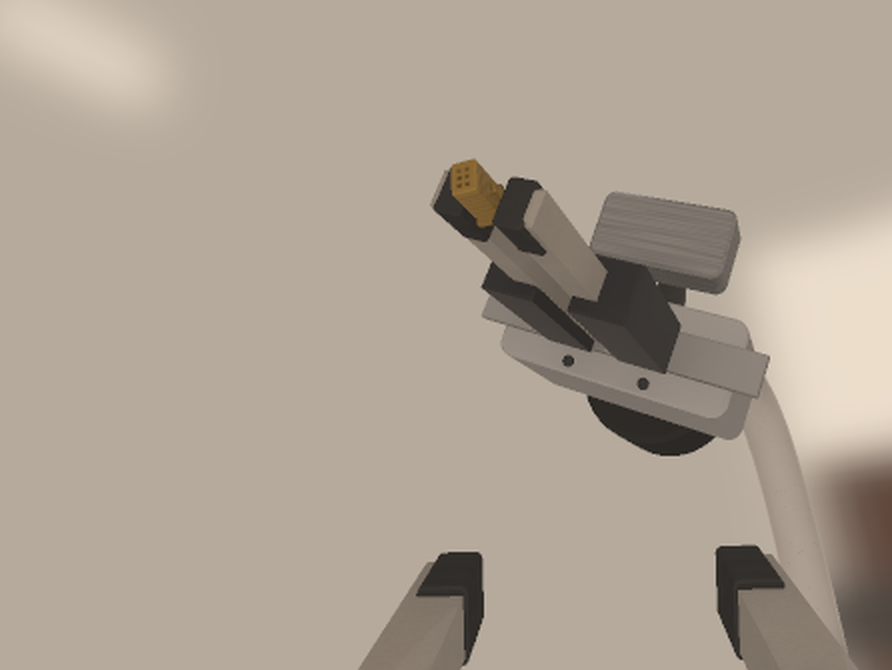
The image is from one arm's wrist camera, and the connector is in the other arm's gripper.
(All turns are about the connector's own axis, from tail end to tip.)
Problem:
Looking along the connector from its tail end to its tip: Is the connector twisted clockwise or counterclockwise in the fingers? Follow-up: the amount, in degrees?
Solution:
Clockwise, 26°
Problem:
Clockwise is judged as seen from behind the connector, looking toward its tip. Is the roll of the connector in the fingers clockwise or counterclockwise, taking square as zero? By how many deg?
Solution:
Clockwise, 26°
